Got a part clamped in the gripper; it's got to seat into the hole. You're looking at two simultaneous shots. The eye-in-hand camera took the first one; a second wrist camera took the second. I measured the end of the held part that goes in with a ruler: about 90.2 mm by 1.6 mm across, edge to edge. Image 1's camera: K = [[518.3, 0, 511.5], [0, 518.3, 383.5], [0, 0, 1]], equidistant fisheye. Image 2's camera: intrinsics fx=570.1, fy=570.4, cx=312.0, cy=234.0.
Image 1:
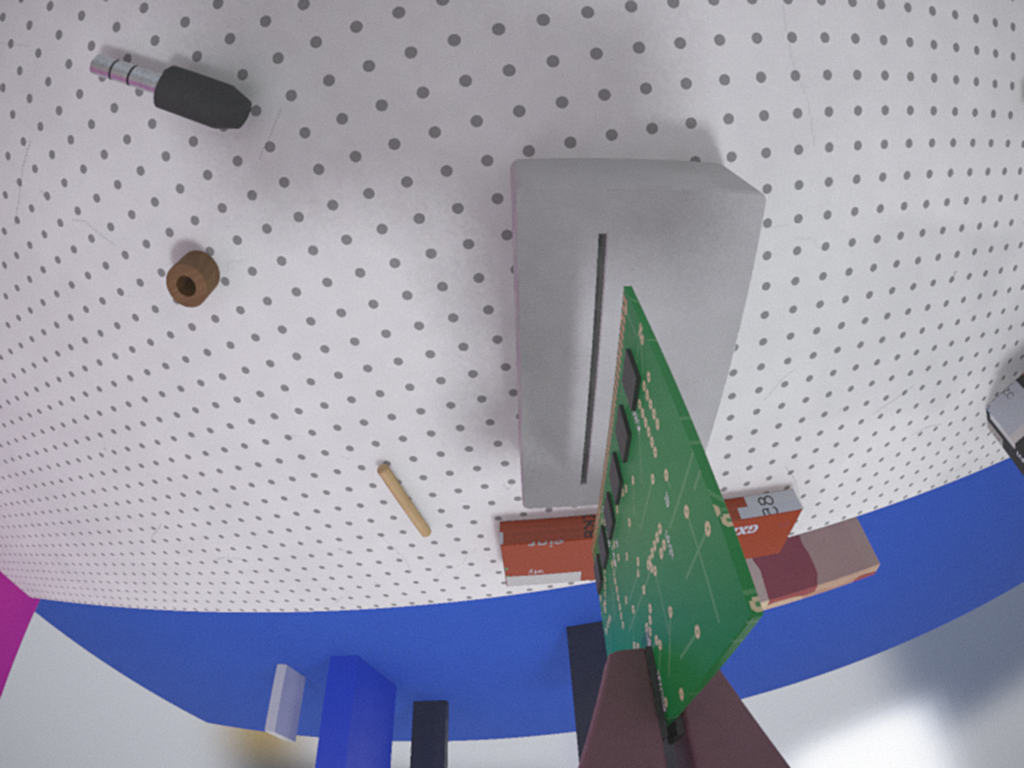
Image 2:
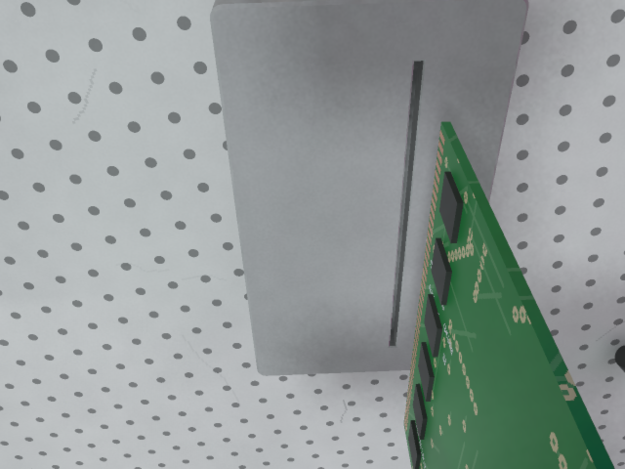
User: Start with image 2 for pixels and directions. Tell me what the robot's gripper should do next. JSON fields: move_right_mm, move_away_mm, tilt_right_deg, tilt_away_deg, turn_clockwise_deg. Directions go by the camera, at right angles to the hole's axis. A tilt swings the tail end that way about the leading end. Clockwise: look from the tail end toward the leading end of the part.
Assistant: {"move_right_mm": 0.1, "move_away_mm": -0.1, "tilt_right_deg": 0, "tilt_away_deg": 0, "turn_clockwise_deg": 0}
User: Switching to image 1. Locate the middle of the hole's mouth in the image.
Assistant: [592, 381]
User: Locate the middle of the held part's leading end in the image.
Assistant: [608, 447]
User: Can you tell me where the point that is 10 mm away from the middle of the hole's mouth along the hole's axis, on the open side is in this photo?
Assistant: [598, 404]
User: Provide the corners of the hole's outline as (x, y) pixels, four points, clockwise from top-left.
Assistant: [598, 241], [606, 241], [586, 480], [580, 481]
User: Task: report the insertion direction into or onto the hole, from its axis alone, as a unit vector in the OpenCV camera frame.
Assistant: [-0.03, -0.62, 0.78]
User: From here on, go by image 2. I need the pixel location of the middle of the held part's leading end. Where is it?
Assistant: [421, 304]
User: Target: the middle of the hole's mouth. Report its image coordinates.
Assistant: [403, 231]
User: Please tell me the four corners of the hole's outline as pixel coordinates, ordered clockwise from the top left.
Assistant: [413, 70], [423, 69], [396, 342], [389, 342]
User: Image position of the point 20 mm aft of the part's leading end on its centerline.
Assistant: [440, 377]
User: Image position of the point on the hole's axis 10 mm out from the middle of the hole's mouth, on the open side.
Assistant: [409, 256]
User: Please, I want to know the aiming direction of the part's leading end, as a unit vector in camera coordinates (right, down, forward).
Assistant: [-0.03, -0.62, 0.79]
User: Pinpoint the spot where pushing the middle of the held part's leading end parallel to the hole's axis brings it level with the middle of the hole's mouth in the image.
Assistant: [403, 231]
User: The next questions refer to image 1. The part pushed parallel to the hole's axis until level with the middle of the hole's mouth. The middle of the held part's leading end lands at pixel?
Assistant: [593, 381]
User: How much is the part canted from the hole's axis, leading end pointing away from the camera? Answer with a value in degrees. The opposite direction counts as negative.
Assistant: 0
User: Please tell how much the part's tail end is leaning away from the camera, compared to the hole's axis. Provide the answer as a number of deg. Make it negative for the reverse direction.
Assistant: 0
